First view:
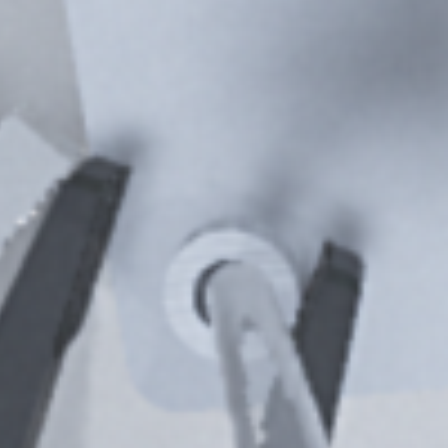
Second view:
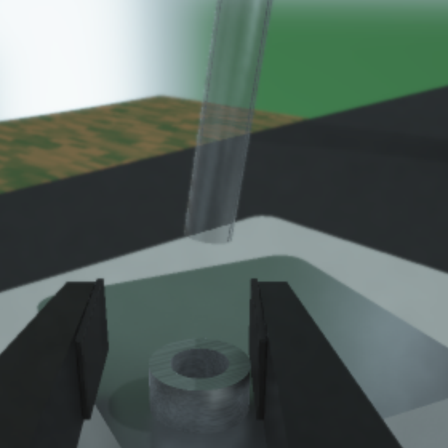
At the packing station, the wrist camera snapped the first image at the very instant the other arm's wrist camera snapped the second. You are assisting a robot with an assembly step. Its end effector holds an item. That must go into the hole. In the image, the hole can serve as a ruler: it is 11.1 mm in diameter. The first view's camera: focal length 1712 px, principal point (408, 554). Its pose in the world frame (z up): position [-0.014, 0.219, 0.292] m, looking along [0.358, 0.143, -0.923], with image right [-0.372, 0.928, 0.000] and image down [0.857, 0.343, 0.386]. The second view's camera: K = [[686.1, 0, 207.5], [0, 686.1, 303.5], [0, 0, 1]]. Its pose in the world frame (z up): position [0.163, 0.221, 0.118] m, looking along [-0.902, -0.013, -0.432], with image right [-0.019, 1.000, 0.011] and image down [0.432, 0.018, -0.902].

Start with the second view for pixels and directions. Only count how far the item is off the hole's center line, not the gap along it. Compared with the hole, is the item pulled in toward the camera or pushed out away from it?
Pushed out
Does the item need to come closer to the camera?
Yes.
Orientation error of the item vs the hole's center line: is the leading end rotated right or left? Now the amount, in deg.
Left, 8°
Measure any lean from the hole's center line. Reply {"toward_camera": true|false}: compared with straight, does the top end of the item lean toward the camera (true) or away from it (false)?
{"toward_camera": false}
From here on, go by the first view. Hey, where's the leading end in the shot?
(240, 295)
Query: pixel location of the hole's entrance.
(230, 297)
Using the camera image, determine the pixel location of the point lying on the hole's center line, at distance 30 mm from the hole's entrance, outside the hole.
(207, 356)
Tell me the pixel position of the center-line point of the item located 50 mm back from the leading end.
(270, 409)
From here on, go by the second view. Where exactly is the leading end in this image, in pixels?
(207, 236)
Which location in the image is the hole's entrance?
(199, 362)
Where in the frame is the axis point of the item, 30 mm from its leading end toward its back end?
(234, 64)
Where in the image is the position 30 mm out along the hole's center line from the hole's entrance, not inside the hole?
(200, 209)
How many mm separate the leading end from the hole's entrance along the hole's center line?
22.6 mm
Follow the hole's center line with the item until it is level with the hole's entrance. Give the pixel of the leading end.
(206, 344)
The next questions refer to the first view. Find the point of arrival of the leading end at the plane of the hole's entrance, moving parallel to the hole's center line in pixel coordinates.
(254, 255)
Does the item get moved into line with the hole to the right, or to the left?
left
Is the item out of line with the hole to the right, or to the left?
right
